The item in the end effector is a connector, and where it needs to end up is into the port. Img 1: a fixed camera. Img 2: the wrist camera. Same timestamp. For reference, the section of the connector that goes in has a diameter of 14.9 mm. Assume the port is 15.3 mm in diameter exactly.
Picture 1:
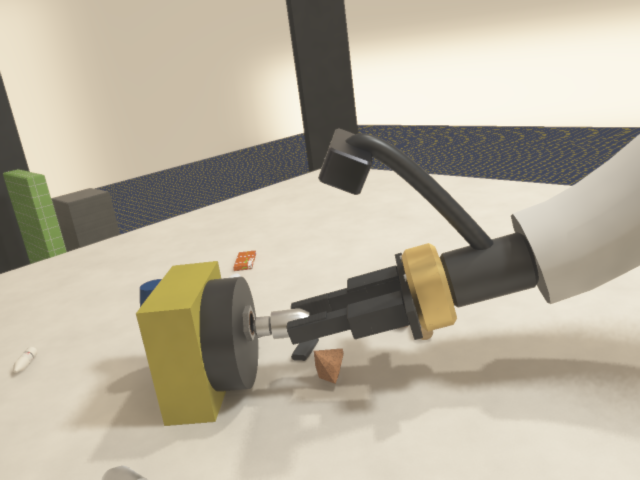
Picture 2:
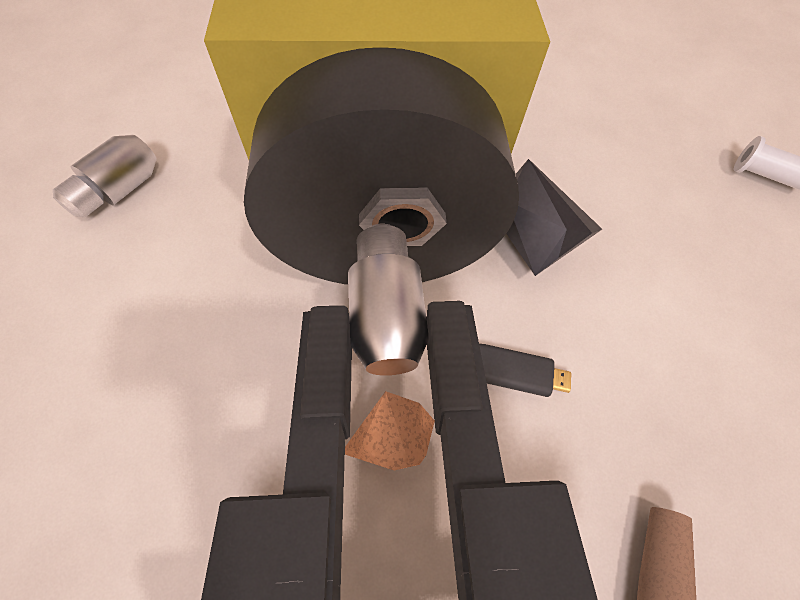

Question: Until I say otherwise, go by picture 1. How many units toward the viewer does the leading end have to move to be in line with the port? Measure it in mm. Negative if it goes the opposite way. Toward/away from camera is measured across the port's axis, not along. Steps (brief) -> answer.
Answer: Picture 1: leading end at (254, 327), port at (251, 323)
Picture 2: leading end at (380, 234), port at (403, 224)
Let g be the gap along the axis, d the offset away from picture 1's camera, and s the offset downward in picture 1
s ≈ 3.4 mm
In picture 1 it looks 1.8 mm out along the axis: 0.98 g + 0.21 d = 1.8
In picture 2 it looks -6.9 mm across the axis (right is positive): 0.86 d - 0.52 s = -6.9
Solving: g = 3.1 mm, d = -6.0 mm
Answer: -6.0

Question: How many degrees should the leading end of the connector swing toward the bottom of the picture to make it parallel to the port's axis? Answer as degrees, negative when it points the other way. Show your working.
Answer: Leading end at (254, 327)
20 mm back along its center line: (280, 324)
If it were straight, that would be at (280, 324)
The difference has a component of 0.4 px toward the top of the picture
At about 1.34 px/mm, that's 0.4 / 1.34 = 0.3 mm
Its tail end leans asin(0.3 / 20) = 1° that way, so its leading end points toward the bottom of the picture
Answer: -1
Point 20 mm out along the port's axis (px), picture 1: (277, 320)
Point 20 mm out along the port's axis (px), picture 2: (406, 281)
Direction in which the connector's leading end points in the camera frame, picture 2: [-0.09, -0.89, 0.45]
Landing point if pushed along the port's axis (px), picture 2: (380, 225)
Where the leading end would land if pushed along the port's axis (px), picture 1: (250, 327)
